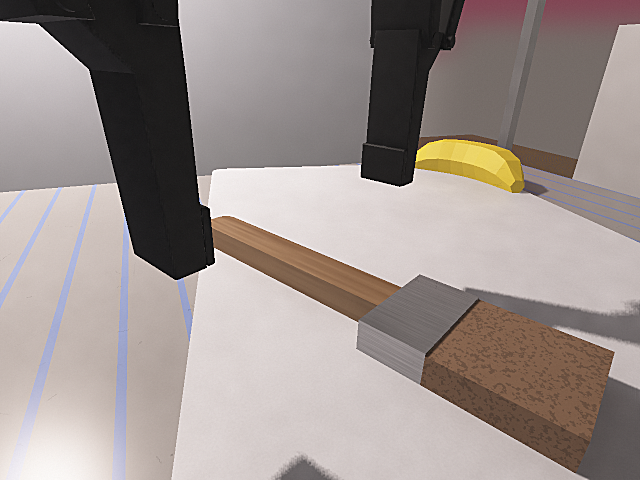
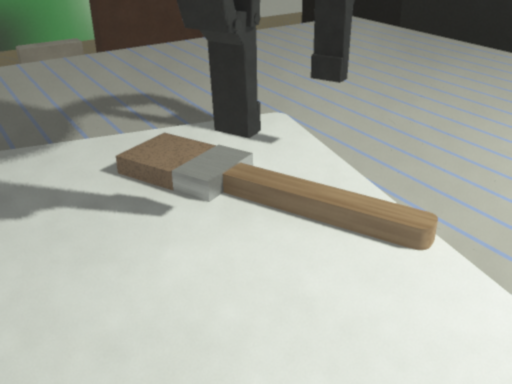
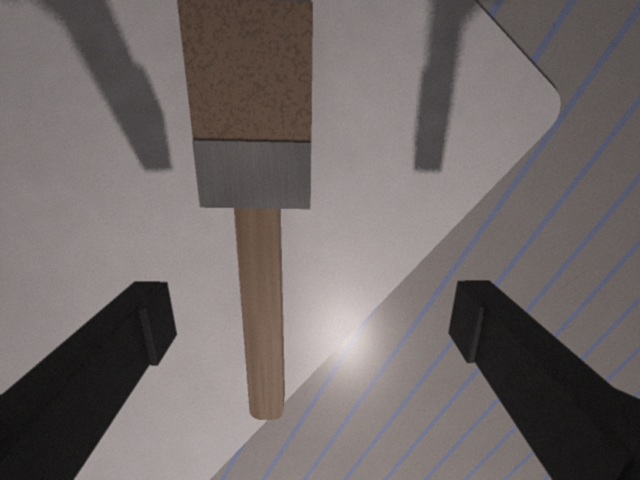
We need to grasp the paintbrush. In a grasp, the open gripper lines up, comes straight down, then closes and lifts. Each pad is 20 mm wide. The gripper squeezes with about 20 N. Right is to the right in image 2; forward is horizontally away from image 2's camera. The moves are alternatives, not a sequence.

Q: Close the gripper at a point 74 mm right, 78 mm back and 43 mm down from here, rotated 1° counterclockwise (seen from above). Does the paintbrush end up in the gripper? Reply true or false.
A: false

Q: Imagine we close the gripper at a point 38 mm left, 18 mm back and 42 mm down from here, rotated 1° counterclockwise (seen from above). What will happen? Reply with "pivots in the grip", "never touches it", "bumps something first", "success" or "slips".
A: success

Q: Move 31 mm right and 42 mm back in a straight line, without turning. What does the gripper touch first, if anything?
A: Nothing

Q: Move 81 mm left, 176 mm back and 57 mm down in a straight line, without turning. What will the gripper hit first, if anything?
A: The table

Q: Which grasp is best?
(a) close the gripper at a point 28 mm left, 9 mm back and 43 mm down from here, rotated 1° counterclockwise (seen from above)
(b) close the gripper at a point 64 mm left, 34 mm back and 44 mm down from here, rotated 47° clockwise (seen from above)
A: (a)

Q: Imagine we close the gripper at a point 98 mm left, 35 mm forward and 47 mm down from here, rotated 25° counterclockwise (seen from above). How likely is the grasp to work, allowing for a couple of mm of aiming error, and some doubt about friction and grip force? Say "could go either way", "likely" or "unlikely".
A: unlikely
